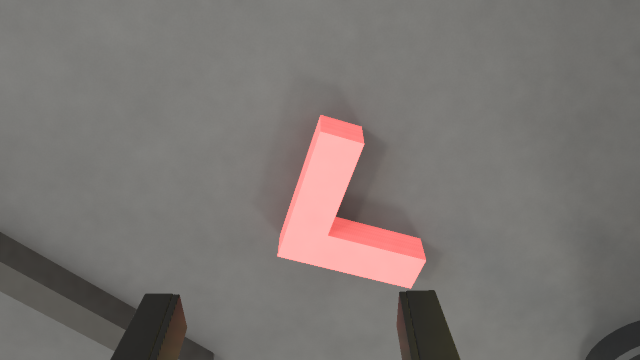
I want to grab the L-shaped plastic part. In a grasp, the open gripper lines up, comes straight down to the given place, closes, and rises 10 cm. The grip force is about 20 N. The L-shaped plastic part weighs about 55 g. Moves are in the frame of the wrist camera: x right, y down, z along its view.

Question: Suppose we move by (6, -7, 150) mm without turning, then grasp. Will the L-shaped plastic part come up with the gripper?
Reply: Yes

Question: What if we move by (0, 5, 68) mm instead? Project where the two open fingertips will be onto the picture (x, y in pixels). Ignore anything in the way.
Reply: (232, 278) and (369, 276)

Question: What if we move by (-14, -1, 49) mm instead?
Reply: (181, 269) and (334, 267)
